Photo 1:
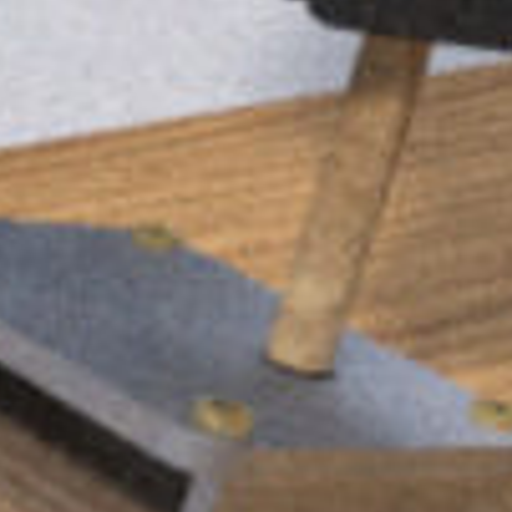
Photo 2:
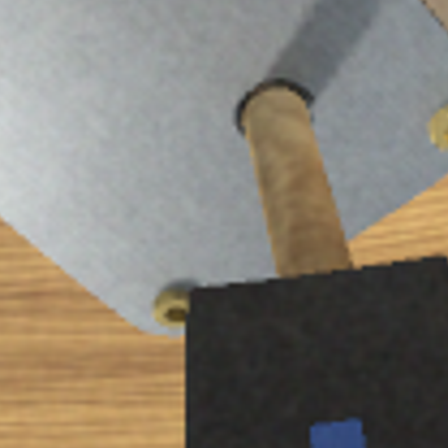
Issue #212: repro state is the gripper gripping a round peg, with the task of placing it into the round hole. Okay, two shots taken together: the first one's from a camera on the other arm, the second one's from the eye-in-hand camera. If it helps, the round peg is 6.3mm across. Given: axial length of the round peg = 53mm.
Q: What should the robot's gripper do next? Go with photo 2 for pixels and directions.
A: It's lined up and straight, so push it straight in.
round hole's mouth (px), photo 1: (297, 364)
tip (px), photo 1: (298, 360)
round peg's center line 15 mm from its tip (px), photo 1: (347, 202)
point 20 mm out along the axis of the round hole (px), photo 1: (364, 151)
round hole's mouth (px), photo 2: (275, 113)
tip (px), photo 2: (275, 115)
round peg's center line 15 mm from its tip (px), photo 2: (301, 215)
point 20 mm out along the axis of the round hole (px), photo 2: (311, 249)
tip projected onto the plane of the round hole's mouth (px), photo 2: (274, 113)
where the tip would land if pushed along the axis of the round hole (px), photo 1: (296, 363)
